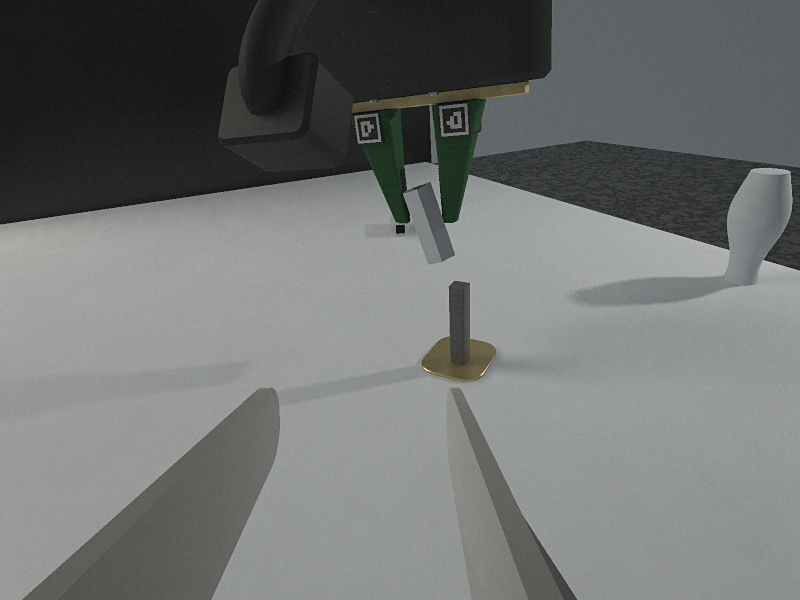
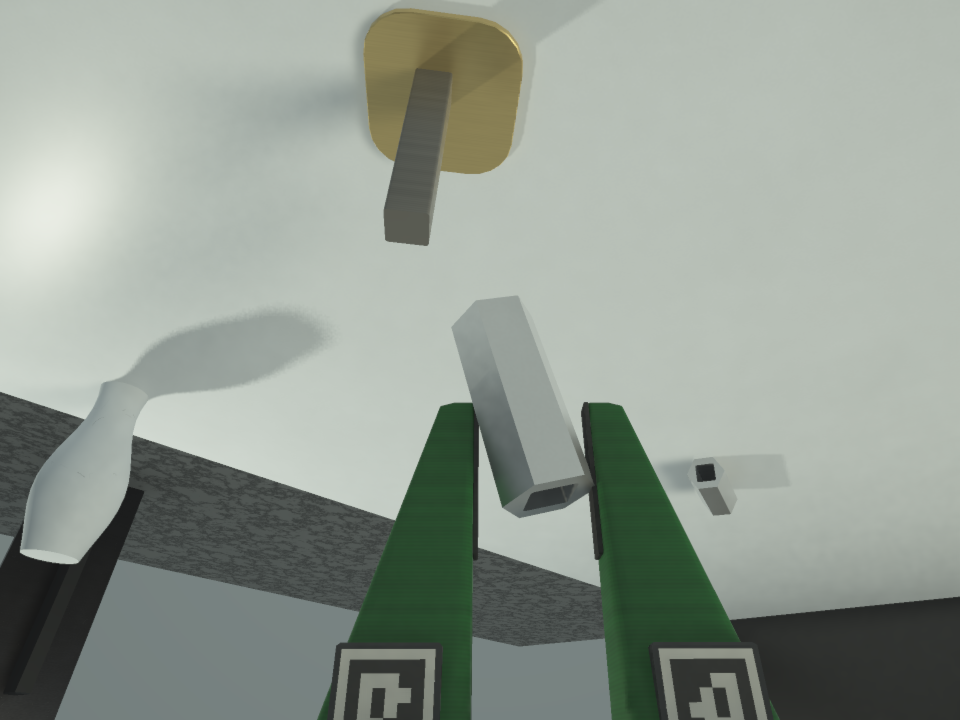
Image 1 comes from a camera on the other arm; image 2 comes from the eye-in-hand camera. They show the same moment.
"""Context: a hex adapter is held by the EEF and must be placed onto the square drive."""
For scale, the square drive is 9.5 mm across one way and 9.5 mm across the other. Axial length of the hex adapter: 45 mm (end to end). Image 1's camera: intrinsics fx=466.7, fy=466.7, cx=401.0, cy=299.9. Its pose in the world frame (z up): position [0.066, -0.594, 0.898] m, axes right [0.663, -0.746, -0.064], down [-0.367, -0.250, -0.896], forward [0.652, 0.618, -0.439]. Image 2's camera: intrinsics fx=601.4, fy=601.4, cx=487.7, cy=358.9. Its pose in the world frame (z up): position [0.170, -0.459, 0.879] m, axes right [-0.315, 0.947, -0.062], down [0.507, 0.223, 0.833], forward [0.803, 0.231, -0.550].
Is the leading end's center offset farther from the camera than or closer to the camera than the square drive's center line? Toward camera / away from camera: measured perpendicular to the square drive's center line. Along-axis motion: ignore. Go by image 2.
Farther
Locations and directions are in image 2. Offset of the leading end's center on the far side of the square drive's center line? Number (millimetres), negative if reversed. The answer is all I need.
20.7
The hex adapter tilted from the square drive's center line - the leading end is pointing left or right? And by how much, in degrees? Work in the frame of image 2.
18 degrees left
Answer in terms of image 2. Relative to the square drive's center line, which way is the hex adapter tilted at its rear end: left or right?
Right
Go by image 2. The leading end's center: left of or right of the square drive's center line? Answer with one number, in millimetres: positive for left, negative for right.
-21.4
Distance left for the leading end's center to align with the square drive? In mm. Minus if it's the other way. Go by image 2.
21.4
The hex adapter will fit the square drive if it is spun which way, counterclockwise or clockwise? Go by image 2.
counterclockwise
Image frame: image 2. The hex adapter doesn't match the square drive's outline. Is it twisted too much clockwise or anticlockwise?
clockwise
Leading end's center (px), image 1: (441, 258)
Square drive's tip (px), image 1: (459, 284)
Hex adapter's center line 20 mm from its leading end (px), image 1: (430, 227)
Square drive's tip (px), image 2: (406, 228)
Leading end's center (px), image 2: (491, 320)
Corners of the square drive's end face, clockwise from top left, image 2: (383, 208), (429, 213), (428, 246), (385, 241)
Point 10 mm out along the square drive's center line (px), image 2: (399, 263)
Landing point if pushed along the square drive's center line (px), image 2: (493, 301)
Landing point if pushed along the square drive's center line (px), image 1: (441, 266)
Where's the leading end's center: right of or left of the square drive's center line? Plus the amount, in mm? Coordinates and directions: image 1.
10.2 mm left
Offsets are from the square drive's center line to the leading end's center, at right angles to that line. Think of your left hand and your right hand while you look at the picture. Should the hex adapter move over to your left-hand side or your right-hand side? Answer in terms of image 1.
It should move over to the right-hand side.
